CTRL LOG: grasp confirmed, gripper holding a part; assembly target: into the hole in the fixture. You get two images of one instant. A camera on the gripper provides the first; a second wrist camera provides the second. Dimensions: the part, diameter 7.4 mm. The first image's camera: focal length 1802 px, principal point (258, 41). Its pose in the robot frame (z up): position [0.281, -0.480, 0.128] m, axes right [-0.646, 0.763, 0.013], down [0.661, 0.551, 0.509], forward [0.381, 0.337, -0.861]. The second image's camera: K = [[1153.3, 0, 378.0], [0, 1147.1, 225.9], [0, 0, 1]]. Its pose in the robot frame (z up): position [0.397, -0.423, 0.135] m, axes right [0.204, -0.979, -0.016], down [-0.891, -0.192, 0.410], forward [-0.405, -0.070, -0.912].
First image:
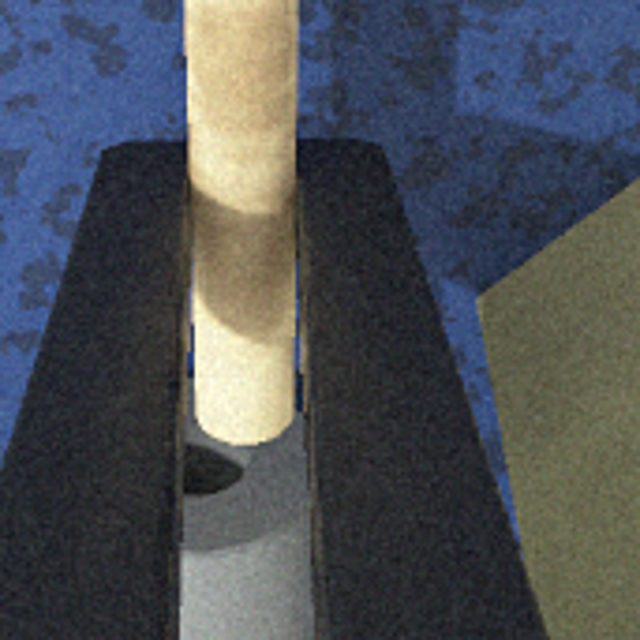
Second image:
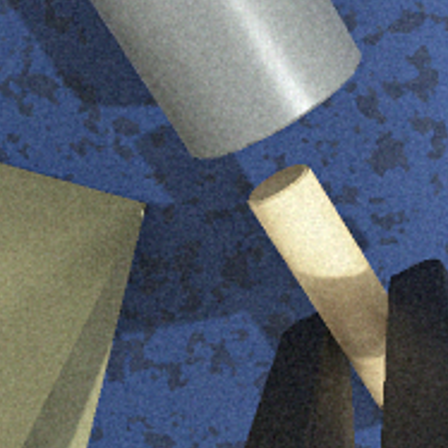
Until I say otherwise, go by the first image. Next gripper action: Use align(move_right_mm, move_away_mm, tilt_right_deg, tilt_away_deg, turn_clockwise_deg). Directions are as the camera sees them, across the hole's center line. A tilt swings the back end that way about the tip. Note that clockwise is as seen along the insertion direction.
align(-3.7, 2.2, 0, 0, 0)
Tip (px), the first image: (245, 413)
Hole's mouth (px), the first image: (197, 459)
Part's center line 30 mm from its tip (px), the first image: (241, 72)
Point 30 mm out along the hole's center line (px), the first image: (188, 139)
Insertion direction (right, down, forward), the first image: [0.00, 0.86, 0.51]
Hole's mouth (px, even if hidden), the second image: (276, 105)
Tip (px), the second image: (277, 182)
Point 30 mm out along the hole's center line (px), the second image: (415, 331)
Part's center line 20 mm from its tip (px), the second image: (371, 331)
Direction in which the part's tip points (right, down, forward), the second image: [-0.48, -0.80, -0.35]
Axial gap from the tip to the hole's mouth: 7 mm
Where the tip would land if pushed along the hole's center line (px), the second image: (243, 128)
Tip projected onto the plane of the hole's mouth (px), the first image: (245, 478)
